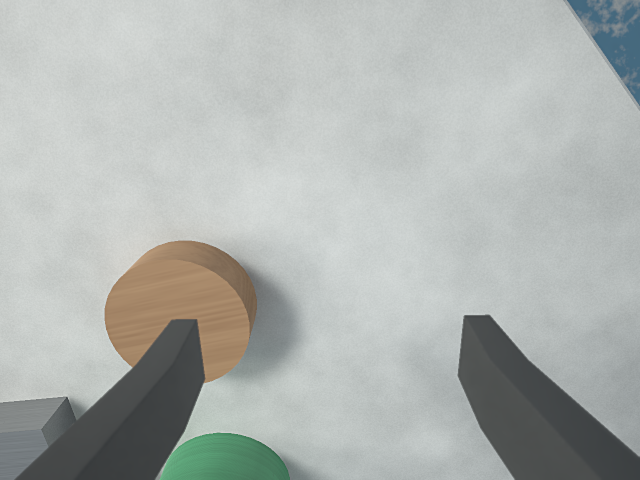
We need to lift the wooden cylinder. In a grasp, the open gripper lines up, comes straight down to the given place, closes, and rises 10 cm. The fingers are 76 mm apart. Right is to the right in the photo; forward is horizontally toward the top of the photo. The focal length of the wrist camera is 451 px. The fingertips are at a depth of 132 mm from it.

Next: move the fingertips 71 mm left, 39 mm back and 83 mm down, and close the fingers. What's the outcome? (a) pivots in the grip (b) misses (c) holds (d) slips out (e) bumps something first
c

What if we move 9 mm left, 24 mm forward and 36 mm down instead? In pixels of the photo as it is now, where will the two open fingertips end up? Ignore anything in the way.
(196, 232) and (413, 228)

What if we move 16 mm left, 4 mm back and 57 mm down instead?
(198, 277) and (381, 274)

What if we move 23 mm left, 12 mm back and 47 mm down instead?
(177, 307) and (366, 304)

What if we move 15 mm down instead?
(213, 324) and (447, 320)

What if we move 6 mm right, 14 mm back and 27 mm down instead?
(240, 340) and (451, 337)

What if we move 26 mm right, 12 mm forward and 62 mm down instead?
(300, 238) and (485, 235)

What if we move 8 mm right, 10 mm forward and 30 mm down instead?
(245, 275) and (463, 272)
